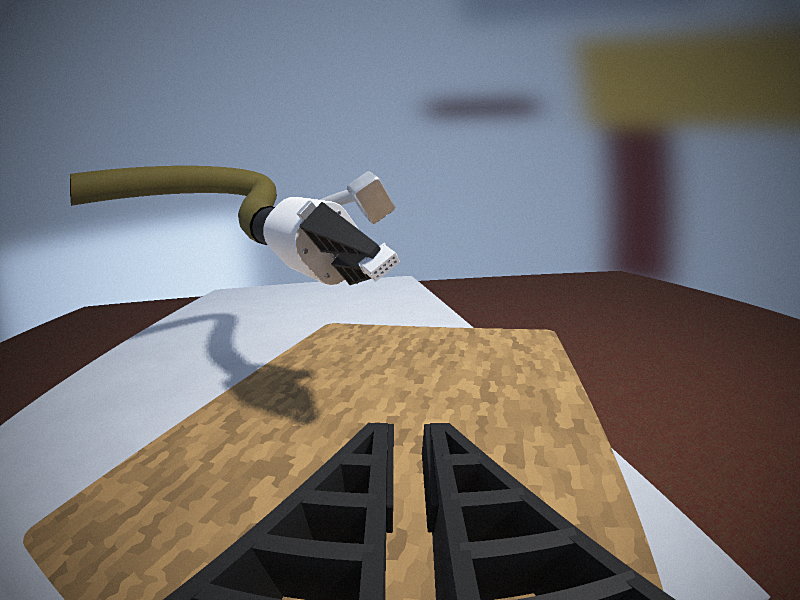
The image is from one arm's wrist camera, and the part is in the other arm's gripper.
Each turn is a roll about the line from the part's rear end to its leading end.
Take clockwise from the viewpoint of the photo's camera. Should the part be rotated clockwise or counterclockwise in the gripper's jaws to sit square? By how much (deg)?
5 degrees counterclockwise

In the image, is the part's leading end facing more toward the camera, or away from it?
Toward
